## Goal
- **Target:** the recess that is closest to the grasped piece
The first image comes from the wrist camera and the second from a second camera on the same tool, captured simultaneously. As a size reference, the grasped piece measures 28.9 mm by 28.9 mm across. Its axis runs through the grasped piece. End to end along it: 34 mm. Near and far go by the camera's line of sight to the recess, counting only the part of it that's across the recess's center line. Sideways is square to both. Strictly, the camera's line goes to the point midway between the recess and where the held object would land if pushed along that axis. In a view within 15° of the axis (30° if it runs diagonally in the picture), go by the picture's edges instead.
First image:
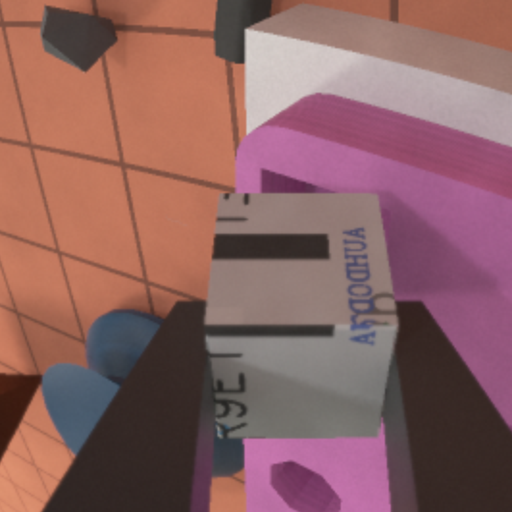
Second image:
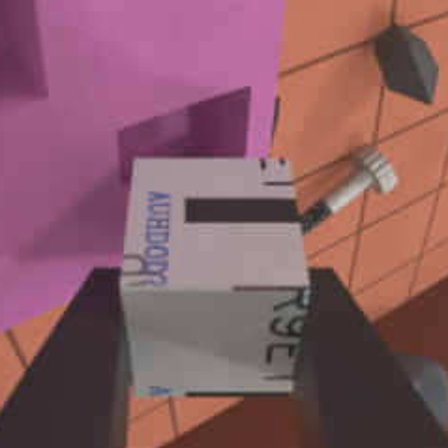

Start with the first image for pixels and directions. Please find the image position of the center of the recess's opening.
[320, 248]

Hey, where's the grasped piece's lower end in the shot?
[297, 251]

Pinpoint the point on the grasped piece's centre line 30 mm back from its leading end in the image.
[299, 369]

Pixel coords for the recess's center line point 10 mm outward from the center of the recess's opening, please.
[296, 273]

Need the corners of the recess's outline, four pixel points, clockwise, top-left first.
[260, 167], [391, 210], [376, 326], [261, 280]

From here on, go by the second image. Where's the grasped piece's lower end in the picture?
[211, 215]

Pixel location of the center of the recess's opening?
[186, 165]

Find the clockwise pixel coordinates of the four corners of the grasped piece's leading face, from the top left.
[137, 159], [286, 159], [275, 266], [144, 266]

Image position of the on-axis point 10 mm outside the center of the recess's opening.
[212, 193]

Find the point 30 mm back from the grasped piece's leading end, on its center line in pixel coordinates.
[213, 329]

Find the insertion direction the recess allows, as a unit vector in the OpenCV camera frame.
[-0.52, -0.68, 0.52]

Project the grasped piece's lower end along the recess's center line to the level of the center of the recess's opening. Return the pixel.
[184, 186]

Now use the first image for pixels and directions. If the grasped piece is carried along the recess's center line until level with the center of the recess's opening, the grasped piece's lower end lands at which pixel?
[323, 227]

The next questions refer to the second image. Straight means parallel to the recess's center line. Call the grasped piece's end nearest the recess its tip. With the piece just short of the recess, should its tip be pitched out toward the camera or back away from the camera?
Out toward the camera

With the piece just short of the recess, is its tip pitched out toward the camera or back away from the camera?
Back away from the camera

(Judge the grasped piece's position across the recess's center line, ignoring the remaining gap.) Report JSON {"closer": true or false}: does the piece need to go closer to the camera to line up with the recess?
{"closer": true}

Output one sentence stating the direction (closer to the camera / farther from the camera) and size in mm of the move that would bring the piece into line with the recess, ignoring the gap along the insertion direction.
Move it 4.6 mm closer to the camera.

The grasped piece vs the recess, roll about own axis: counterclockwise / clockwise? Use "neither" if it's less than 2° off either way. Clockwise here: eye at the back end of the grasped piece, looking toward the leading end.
neither

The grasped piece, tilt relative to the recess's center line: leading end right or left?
right

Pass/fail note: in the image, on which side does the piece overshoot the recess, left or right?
Left

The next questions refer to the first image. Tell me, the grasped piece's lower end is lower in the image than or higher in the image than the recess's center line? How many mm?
higher, 2.8 mm

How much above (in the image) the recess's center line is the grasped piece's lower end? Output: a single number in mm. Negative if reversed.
2.8
